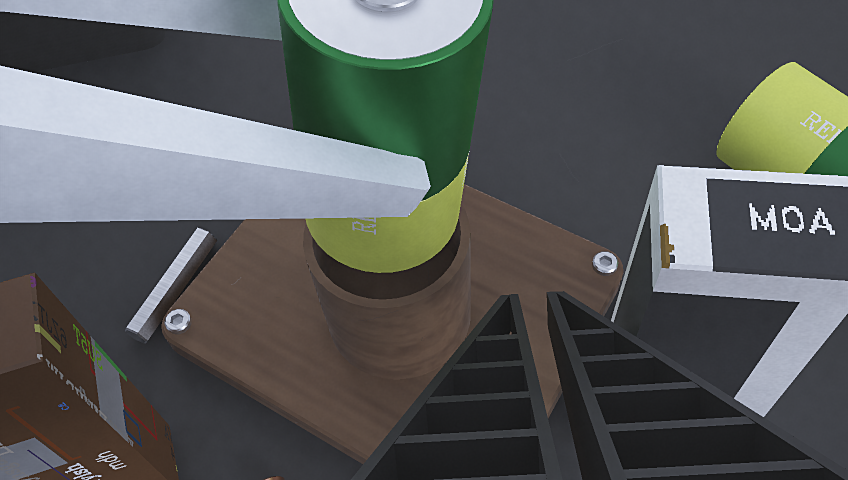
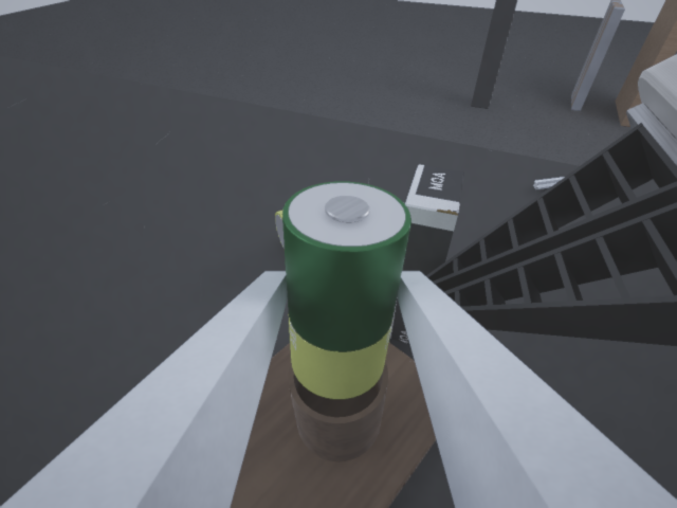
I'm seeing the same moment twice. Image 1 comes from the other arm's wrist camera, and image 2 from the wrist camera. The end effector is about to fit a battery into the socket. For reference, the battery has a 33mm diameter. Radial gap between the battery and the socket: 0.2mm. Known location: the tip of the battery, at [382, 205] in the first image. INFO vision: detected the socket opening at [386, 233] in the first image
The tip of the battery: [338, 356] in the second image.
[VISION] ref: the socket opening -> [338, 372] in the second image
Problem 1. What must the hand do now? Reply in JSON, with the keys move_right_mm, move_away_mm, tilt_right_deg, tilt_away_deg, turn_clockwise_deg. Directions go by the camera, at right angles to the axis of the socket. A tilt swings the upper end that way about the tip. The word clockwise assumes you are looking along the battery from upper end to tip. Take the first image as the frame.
{"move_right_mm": -0.1, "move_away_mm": 0.0, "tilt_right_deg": -6, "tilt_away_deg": 2, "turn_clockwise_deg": 0}
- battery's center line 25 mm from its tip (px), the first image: [383, 133]
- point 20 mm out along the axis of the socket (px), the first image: [377, 180]
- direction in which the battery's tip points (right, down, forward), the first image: [-0.05, 0.51, 0.86]
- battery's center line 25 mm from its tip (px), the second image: [341, 308]
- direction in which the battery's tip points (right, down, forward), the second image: [-0.05, 0.79, 0.62]
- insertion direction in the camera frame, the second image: [0.00, 0.72, 0.69]
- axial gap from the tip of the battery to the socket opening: 11.0 mm
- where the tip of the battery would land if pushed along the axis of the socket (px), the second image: [338, 372]
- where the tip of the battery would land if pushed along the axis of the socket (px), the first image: [386, 233]
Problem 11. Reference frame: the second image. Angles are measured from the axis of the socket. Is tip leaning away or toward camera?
toward
